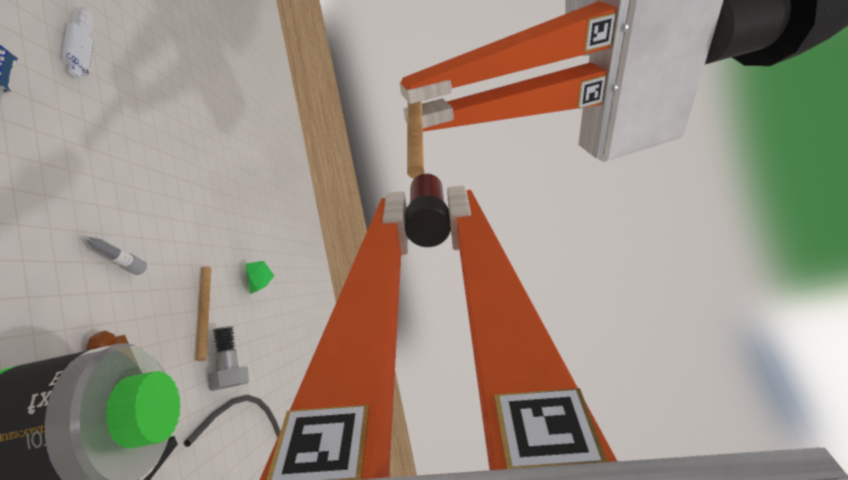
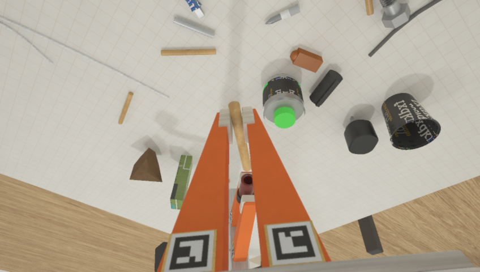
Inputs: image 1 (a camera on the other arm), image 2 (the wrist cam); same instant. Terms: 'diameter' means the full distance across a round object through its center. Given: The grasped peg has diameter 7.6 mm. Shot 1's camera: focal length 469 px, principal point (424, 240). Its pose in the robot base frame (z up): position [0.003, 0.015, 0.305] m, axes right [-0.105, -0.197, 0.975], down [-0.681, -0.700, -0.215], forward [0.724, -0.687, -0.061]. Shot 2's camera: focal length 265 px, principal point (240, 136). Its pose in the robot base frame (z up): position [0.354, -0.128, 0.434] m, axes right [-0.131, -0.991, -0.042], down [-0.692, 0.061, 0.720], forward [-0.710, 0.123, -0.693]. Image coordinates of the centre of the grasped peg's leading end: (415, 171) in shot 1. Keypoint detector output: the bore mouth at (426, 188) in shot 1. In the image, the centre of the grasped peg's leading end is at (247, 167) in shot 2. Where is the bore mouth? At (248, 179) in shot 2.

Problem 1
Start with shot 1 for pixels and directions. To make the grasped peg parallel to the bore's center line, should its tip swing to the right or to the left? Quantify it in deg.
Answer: left, 1°
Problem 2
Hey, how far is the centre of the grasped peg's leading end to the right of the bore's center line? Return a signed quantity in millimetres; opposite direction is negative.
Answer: -4.6
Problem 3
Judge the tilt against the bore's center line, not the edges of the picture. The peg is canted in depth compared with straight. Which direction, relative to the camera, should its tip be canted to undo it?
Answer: Toward the camera
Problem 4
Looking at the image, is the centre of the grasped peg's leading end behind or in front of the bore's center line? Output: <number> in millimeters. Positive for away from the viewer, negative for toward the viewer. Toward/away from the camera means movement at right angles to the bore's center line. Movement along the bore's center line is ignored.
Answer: -1.9
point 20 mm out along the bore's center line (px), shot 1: (425, 169)
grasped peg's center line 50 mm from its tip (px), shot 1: (414, 114)
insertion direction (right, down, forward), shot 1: [0.01, 0.52, -0.86]
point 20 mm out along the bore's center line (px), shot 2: (251, 167)
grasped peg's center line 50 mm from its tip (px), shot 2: (239, 130)
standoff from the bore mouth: 12.6 mm
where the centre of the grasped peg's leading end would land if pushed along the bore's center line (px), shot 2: (245, 175)
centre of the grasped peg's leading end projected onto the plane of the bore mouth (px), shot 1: (415, 183)
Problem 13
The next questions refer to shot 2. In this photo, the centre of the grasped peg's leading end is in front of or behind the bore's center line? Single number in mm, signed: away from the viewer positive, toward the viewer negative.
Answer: 3.6
